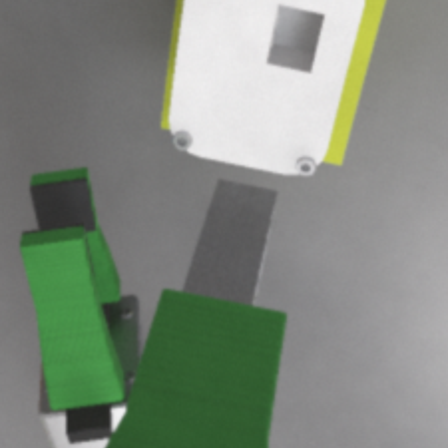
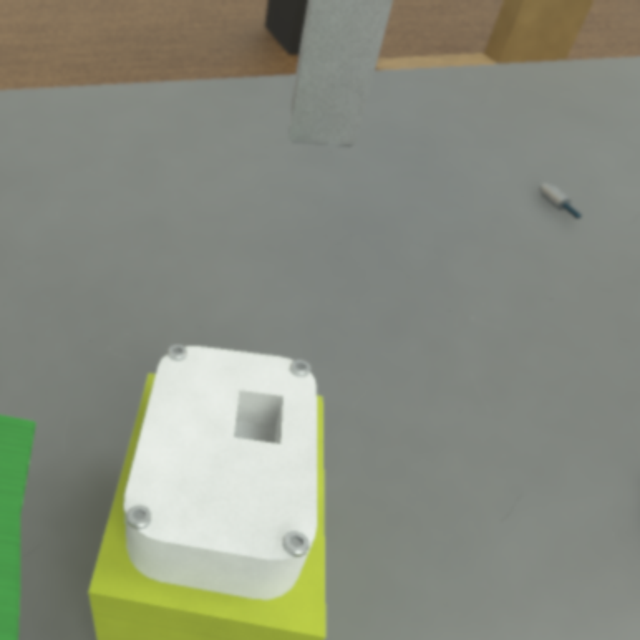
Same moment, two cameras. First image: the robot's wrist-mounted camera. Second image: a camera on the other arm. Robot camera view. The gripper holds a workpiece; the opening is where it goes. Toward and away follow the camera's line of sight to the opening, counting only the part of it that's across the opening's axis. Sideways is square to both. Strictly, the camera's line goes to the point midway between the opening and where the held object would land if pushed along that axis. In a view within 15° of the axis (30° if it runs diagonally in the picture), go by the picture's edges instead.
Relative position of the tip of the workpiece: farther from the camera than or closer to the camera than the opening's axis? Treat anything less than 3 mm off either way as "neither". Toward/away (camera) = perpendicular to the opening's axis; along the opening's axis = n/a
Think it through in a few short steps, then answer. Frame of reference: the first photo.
The first photo: leading end at (242, 217), opening at (294, 39)
The second photo: leading end at (320, 127), opening at (259, 416)
Let g be the gap along the axis, d the offset away from the first photo's camera, and s the offset to the right in the first photo
s ≈ 0.1 mm
In the first photo it looks 38.6 mm out along the axis: 0.42 g + 0.91 d = 38.6
In the second photo it looks 59.5 mm out along the axis: 0.67 g - 0.74 d + 0.01 s = 59.5
Solving: g = 89.9 mm, d = 0.9 mm
Final answer: neither
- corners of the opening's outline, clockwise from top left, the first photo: (278, 4), (325, 14), (311, 73), (265, 64)
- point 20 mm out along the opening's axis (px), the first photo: (285, 68)
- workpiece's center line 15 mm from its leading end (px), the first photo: (230, 263)
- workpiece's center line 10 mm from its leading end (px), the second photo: (331, 73)
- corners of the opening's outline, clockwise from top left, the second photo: (239, 389), (283, 395), (281, 444), (233, 437)
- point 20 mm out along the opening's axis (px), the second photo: (268, 370)
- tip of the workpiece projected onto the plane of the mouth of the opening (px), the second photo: (259, 417)
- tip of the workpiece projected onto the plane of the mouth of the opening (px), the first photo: (294, 41)
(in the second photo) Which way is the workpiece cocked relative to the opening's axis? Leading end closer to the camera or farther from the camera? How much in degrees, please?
0 degrees
